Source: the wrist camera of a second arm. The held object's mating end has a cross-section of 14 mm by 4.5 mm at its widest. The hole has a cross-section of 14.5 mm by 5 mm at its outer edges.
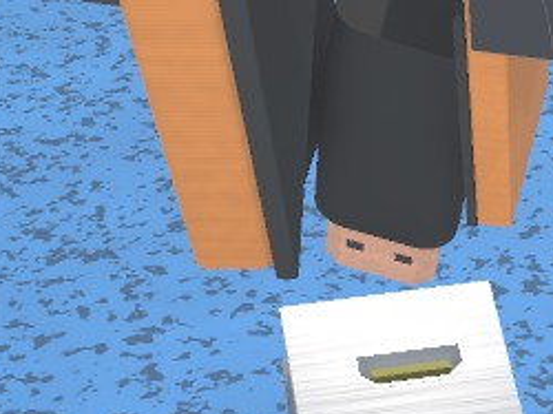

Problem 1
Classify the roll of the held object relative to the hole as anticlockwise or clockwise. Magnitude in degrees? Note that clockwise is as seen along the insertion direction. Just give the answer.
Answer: clockwise, 24°
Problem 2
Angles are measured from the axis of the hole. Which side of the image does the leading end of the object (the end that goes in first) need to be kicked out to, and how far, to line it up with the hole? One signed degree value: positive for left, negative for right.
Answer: -7°
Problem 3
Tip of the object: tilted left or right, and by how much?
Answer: Left by 7°
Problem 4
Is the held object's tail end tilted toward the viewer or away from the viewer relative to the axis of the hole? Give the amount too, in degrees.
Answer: away, 1°
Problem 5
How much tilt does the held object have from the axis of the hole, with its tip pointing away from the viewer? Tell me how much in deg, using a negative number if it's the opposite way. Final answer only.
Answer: -1
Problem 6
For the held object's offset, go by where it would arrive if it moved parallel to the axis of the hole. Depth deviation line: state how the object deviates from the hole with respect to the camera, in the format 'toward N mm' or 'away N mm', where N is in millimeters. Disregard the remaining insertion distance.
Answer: away 2.7 mm
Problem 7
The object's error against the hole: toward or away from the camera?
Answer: Away
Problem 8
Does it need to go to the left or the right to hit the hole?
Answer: right
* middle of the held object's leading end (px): (380, 262)
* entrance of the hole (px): (410, 364)
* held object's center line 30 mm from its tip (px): (407, 63)
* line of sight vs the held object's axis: 42°
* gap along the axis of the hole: 17.4 mm
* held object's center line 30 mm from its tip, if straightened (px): (375, 66)
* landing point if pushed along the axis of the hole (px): (382, 348)
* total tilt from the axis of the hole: 7°
